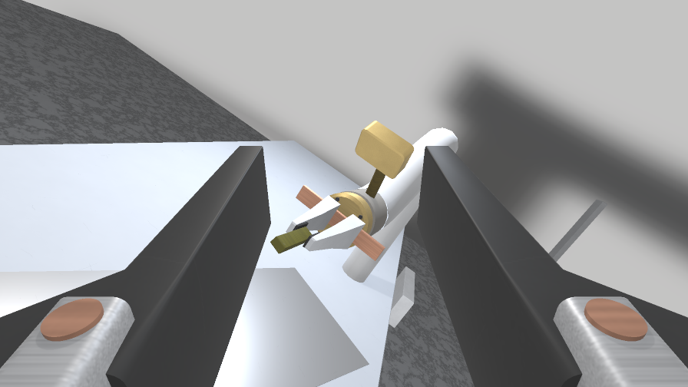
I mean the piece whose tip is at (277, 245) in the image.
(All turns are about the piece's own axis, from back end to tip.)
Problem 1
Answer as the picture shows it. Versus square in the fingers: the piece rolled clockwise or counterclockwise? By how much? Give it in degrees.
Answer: 15 deg clockwise
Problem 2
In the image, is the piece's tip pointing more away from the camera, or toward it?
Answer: toward
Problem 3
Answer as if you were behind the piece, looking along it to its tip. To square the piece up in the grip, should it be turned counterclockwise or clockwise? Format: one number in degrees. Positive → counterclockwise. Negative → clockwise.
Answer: -15
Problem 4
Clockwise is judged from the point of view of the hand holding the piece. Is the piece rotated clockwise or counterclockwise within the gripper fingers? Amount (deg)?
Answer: 15 deg counterclockwise
